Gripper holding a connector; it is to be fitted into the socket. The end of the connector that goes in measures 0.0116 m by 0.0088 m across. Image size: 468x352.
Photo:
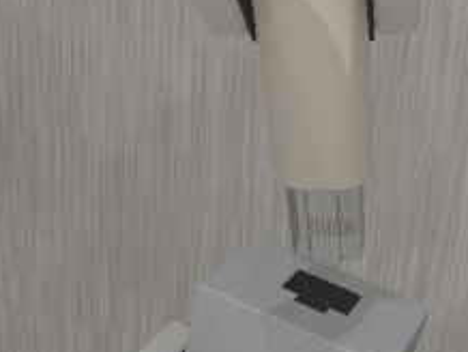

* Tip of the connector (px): (330, 248)
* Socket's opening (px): (322, 291)
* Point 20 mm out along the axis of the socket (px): (350, 190)
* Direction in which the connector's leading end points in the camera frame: [0.01, 0.79, 0.61]
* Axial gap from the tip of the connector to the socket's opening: 6.5 mm
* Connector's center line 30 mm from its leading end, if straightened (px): (375, 83)
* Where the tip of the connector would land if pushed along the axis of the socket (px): (321, 279)
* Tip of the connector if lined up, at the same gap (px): (331, 260)
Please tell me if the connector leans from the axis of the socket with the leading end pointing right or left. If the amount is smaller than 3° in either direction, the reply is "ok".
Right
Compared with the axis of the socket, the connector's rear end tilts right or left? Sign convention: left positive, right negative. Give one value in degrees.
16.0
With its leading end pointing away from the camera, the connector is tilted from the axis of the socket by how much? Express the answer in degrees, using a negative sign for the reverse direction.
5.9
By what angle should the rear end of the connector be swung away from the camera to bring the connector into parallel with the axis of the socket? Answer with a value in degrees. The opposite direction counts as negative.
5.9
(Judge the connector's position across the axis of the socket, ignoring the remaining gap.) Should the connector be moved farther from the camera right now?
No
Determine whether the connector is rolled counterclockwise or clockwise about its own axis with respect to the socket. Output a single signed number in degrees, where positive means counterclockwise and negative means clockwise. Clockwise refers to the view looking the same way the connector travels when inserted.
15.5
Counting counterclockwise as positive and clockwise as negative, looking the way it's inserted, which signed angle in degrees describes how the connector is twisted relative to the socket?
15.5°
